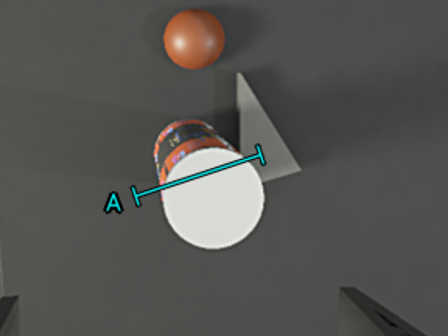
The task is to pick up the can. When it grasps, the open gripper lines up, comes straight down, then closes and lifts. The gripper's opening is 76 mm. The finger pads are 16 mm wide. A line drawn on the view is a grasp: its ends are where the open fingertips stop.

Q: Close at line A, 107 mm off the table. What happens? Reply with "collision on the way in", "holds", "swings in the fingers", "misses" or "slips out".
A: holds
